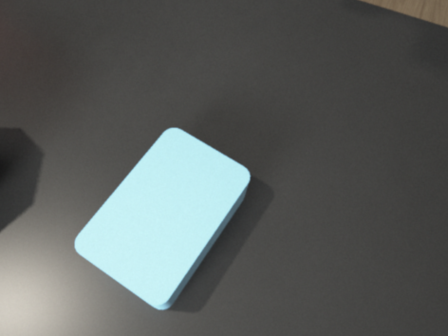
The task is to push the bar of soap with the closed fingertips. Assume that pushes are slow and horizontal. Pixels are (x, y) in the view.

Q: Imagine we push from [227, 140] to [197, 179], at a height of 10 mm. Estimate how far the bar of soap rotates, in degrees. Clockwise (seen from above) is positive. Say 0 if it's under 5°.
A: 0
